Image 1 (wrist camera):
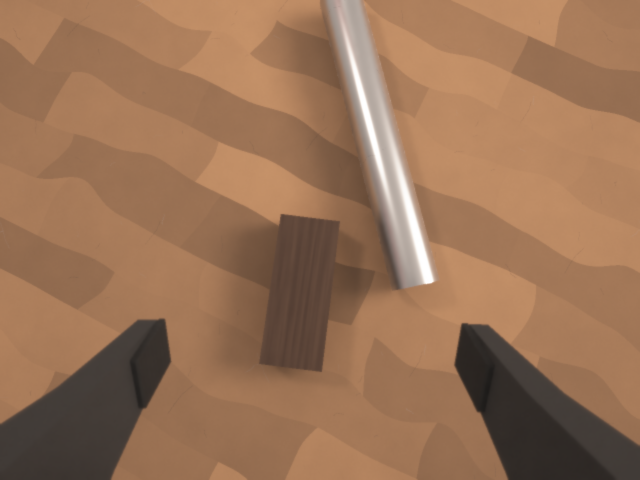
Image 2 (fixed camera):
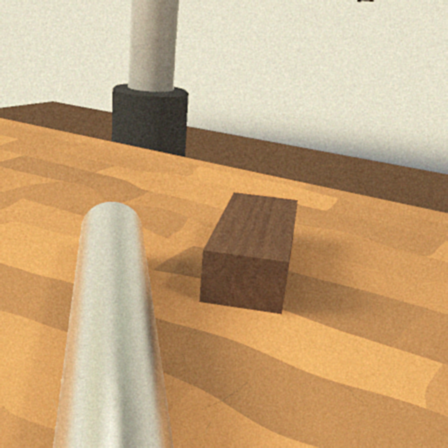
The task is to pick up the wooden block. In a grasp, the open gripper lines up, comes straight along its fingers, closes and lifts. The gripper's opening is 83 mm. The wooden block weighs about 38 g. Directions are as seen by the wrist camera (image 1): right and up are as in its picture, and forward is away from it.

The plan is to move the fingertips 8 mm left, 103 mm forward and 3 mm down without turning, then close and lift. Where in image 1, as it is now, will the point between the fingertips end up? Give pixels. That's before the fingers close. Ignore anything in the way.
(301, 298)

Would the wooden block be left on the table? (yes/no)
no

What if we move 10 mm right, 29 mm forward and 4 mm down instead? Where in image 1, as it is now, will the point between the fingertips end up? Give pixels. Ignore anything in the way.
(342, 333)

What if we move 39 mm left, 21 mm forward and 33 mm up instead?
(200, 230)
